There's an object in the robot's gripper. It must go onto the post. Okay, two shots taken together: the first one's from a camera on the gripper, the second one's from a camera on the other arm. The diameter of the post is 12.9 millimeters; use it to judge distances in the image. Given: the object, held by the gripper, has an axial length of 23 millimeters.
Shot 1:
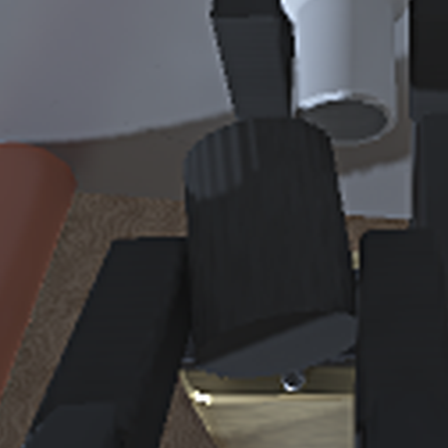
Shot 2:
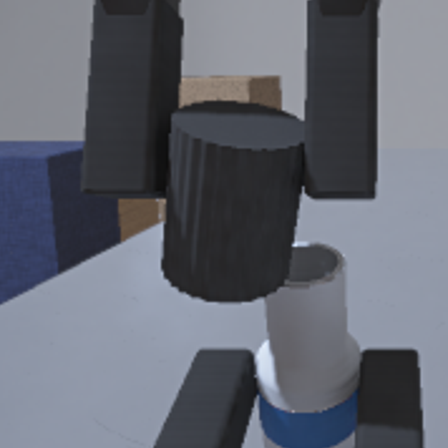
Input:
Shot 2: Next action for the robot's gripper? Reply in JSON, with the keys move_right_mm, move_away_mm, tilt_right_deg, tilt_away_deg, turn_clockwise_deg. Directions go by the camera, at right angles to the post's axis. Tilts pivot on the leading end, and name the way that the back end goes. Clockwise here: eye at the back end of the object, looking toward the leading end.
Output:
{"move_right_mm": 11.5, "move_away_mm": 2.0, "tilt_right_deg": -10, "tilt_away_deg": 1, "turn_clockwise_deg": 0}

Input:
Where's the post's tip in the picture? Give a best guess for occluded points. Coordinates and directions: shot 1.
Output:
(343, 121)

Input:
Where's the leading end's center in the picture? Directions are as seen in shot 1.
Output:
(258, 157)

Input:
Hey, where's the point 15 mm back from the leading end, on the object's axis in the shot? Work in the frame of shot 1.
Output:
(272, 275)

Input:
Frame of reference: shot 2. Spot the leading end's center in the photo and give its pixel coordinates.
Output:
(226, 266)

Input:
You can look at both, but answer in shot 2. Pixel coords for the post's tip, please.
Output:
(304, 262)

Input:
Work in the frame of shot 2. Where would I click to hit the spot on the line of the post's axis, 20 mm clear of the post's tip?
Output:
(298, 143)

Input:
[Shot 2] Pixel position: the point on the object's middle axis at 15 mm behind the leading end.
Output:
(237, 174)

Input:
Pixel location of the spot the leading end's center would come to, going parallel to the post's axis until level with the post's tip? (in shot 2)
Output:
(228, 278)

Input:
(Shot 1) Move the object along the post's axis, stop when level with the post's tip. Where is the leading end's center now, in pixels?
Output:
(260, 141)
